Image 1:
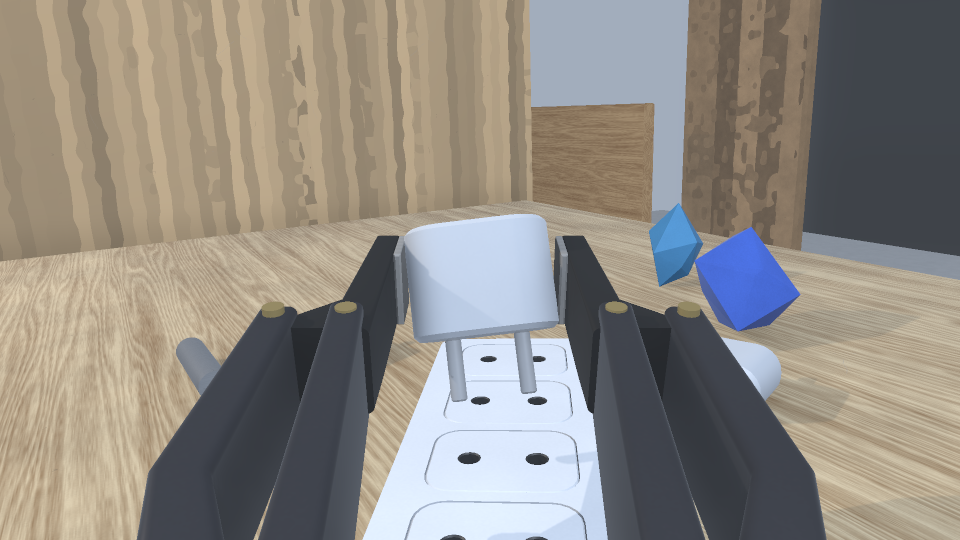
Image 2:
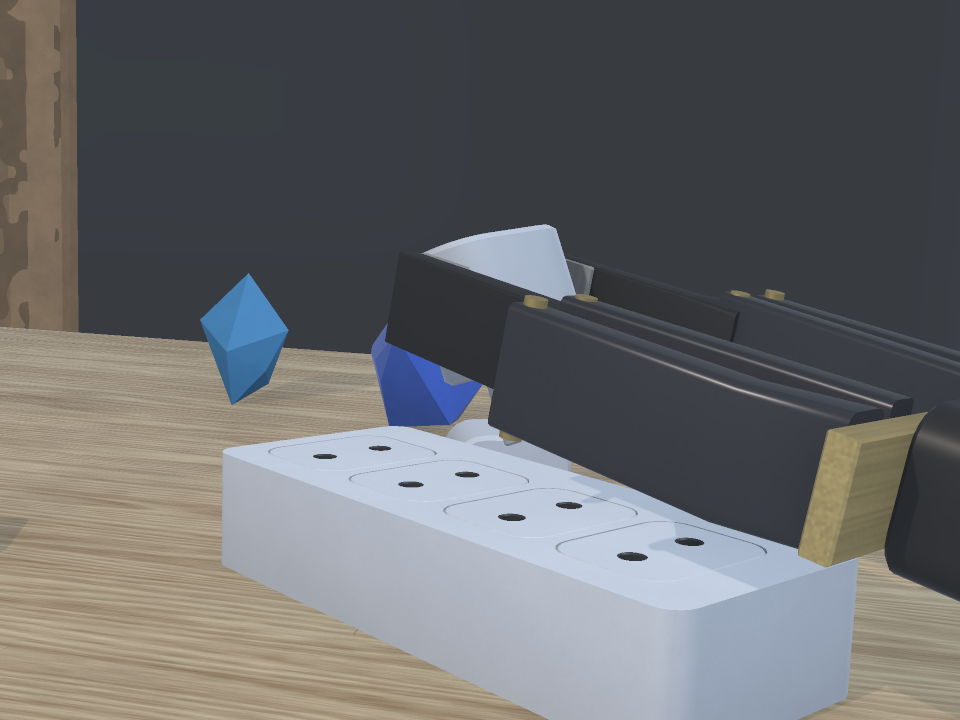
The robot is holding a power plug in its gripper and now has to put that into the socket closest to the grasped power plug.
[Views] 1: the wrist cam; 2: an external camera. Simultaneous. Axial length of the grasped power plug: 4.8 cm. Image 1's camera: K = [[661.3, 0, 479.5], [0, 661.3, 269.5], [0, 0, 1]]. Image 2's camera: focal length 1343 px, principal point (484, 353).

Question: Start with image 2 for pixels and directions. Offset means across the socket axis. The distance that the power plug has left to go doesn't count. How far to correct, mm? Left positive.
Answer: -0.8 mm
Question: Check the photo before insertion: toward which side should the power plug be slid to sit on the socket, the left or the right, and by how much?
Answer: The right, 0.8 mm
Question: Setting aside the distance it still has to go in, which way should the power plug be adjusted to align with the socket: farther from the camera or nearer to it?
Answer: Farther
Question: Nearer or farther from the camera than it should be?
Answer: nearer
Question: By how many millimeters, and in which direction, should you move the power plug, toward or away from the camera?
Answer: 1.7 mm away from the camera
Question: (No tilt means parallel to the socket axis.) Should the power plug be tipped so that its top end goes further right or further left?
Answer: right
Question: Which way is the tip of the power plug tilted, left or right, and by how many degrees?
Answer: Right, 19 degrees
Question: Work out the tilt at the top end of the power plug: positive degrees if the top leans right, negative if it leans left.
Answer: -19°
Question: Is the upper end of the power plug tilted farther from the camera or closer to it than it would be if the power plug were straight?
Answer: farther
